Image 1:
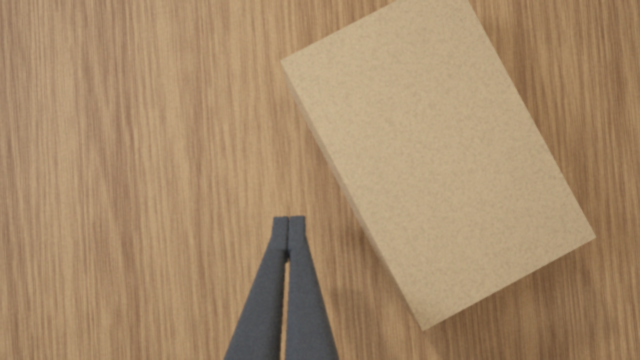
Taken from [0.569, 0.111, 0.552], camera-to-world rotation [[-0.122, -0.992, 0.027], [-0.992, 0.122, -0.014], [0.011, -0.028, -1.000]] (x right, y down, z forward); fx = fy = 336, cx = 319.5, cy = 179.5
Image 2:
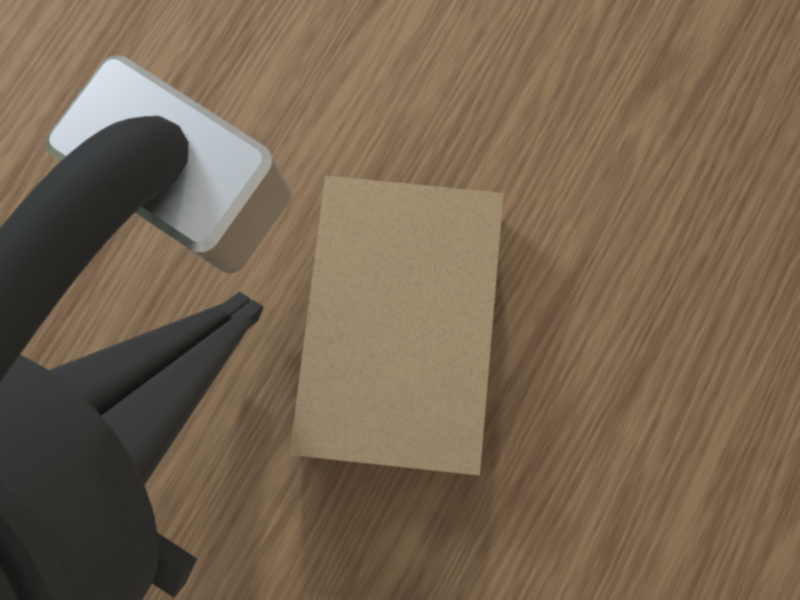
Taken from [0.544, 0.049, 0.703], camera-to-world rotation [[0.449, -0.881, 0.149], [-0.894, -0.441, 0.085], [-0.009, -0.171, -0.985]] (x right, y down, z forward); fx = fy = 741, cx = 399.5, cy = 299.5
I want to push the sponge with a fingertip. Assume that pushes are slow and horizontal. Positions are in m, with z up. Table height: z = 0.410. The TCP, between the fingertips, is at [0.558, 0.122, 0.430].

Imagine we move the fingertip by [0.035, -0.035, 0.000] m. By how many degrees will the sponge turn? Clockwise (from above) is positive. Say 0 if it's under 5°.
23

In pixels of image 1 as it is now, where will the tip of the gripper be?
[374, 116]

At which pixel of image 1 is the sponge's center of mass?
[424, 153]

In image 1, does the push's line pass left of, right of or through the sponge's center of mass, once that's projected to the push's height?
Left of it
